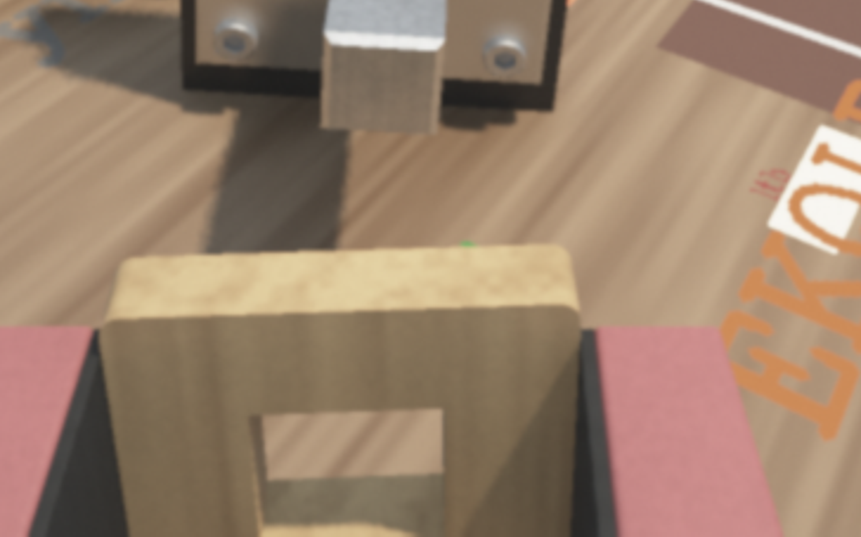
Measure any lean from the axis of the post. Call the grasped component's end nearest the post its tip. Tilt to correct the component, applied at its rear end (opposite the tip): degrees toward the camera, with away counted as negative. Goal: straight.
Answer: -2°
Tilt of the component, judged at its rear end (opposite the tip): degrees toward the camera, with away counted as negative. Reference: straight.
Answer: 2°
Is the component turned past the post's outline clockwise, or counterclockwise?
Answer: counterclockwise
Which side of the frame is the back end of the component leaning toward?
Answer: Right
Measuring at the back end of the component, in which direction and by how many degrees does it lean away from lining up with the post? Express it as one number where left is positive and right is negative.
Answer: -2°
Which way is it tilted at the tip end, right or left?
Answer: left
